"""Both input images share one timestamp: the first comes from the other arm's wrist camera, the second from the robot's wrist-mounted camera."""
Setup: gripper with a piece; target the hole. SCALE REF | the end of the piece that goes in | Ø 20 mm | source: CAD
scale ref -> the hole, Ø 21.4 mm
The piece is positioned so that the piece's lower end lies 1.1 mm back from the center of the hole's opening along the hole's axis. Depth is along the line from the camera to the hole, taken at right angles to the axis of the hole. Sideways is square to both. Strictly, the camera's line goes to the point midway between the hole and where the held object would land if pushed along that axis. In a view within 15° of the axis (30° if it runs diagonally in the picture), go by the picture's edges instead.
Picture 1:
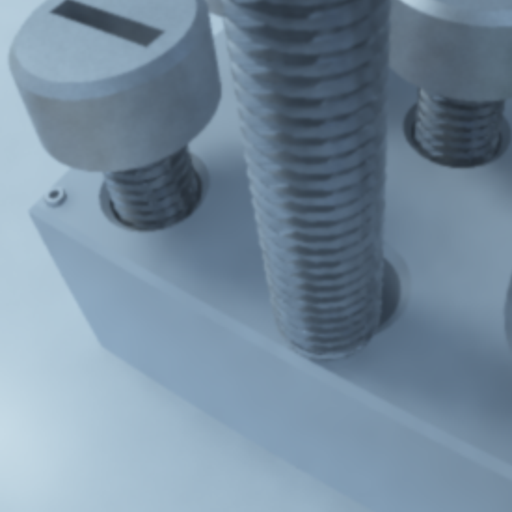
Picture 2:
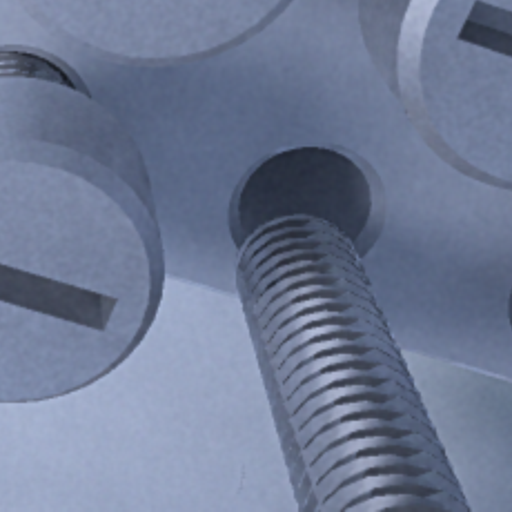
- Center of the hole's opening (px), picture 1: (346, 283)
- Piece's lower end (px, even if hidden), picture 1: (327, 316)
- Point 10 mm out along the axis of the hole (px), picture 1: (345, 252)
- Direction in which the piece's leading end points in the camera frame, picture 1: [0.02, 0.59, 0.81]
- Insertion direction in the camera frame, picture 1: [0.02, 0.59, 0.80]
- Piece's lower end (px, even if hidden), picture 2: (293, 263)
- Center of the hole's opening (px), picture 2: (307, 212)
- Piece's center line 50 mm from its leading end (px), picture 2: (374, 488)
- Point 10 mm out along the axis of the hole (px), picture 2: (321, 246)
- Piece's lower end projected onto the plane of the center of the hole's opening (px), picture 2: (292, 259)
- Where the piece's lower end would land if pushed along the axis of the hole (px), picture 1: (327, 319)
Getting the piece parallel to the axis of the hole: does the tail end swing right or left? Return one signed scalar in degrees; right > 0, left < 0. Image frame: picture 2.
0
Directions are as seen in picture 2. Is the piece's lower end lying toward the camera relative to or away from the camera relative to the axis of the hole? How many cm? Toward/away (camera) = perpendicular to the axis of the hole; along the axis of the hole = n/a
Away, 0.7 cm
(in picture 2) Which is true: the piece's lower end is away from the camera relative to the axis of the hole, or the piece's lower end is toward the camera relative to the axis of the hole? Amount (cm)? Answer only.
Away, 0.7 cm
